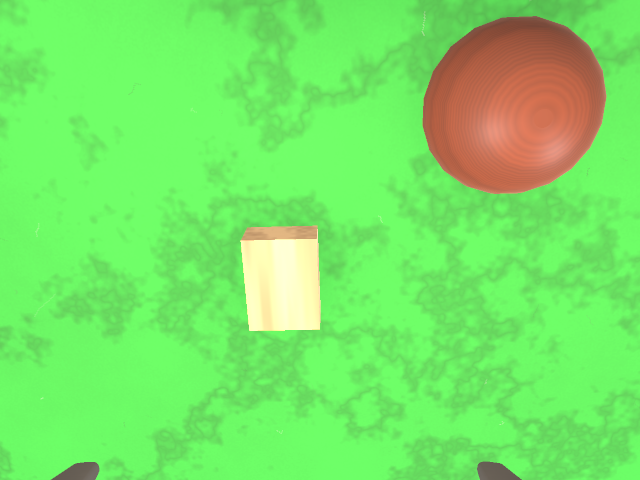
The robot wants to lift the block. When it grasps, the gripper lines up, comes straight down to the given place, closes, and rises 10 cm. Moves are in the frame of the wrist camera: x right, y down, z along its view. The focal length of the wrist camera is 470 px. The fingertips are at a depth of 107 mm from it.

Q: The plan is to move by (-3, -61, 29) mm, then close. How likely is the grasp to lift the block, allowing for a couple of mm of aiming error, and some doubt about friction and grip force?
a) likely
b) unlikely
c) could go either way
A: b

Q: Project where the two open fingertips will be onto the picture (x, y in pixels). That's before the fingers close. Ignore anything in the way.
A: (136, 210) and (434, 207)

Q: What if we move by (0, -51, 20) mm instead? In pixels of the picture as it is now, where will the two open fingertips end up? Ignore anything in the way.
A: (133, 243) and (452, 240)

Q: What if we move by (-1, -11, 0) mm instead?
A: (95, 420) and (473, 420)

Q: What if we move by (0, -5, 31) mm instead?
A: (148, 398) and (441, 397)

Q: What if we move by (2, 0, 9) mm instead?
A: (125, 449) and (473, 448)
